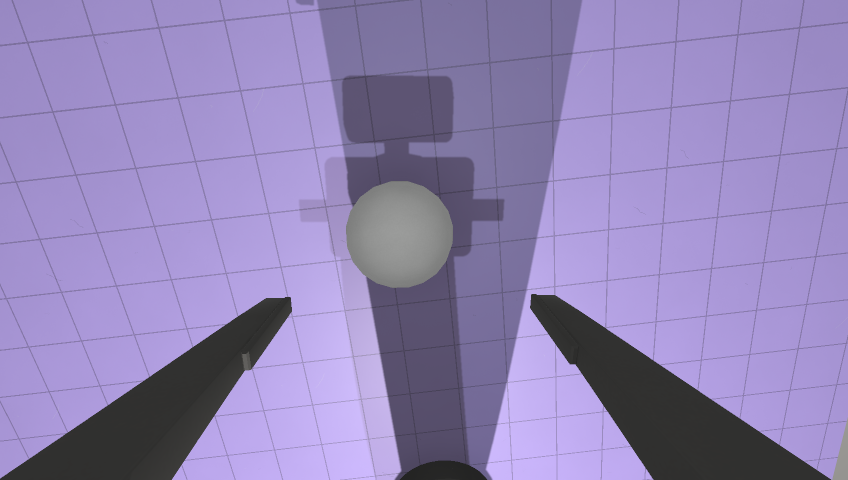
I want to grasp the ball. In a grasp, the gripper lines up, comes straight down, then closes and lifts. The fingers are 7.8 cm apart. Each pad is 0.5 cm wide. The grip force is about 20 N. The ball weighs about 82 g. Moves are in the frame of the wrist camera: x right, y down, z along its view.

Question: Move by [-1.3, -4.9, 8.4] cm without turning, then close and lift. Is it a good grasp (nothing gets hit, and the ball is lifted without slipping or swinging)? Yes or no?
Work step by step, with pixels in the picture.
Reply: Open fingertips: [323, 188] and [463, 188]
Their height above the table: 4.0 cm
Way in: clear.
The fingers overlap it by 1.0 cm from their tips.
They only catch its edge, so the first finger pushes it aside.
Answer: No

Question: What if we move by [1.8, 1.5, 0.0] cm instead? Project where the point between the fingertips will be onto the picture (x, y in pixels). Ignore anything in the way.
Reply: [468, 347]

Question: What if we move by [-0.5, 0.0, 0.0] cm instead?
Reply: [395, 302]

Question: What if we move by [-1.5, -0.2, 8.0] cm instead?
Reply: [388, 273]

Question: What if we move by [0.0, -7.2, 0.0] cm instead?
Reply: [412, 83]
